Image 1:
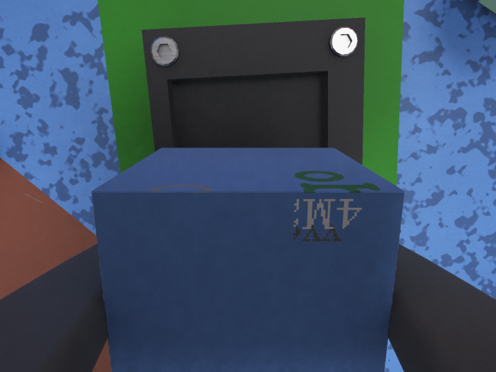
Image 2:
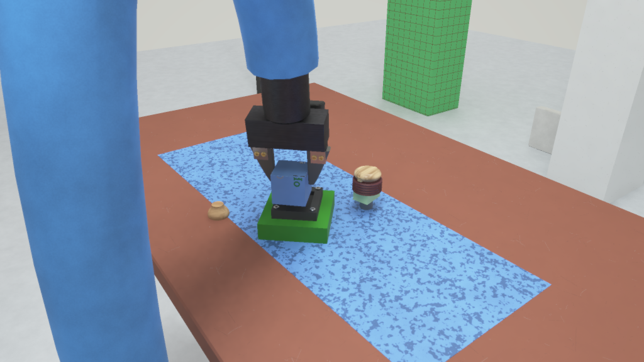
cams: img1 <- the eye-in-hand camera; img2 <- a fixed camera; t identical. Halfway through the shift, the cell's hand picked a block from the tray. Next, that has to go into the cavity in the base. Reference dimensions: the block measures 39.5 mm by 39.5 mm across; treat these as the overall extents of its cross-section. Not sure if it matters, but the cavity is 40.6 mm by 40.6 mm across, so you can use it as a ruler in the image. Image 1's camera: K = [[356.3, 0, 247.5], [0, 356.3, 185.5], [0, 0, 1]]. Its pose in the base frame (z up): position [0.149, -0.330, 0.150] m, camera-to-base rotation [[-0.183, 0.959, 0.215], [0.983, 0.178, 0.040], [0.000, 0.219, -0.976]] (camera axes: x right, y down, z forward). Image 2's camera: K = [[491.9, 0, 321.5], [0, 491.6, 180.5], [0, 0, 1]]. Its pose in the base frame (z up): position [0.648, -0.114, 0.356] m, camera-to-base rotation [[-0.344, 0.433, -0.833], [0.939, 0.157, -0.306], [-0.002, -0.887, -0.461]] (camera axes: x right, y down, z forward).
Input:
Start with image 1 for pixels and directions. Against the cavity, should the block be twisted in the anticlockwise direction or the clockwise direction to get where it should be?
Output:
anticlockwise

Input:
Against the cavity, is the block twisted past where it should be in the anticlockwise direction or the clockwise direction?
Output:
clockwise

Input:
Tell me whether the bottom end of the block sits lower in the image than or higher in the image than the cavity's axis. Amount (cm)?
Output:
Lower, 1.64 cm

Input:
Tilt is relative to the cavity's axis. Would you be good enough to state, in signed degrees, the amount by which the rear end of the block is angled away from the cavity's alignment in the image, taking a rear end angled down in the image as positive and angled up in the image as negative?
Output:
+2°

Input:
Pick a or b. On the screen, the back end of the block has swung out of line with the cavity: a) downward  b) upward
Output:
a

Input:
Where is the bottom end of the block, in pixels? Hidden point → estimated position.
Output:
(247, 228)

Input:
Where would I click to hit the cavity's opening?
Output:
(251, 155)

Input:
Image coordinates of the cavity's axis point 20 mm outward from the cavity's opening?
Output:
(252, 167)

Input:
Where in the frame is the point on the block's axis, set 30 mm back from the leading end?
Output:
(248, 295)

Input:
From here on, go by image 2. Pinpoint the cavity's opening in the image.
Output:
(296, 198)

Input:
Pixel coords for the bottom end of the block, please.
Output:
(292, 196)

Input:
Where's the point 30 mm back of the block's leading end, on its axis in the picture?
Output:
(291, 174)

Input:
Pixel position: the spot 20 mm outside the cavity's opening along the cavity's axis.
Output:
(295, 183)

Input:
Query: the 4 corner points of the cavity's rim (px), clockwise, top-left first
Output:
(283, 189), (314, 191), (310, 207), (276, 205)

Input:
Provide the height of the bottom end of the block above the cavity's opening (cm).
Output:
1.12 cm

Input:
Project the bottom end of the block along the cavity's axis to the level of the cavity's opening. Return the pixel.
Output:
(292, 204)

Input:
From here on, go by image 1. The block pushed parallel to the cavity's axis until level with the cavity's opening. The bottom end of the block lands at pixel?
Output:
(247, 214)
